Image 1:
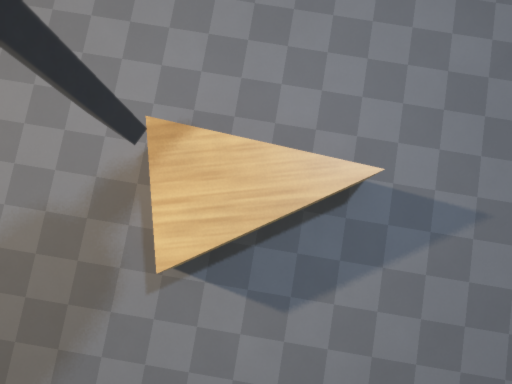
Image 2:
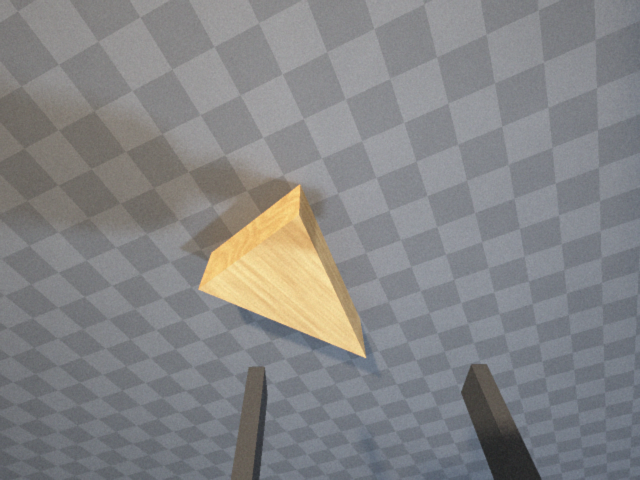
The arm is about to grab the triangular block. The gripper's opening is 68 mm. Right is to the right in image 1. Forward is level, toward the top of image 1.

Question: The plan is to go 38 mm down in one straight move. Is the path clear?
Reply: Yes.
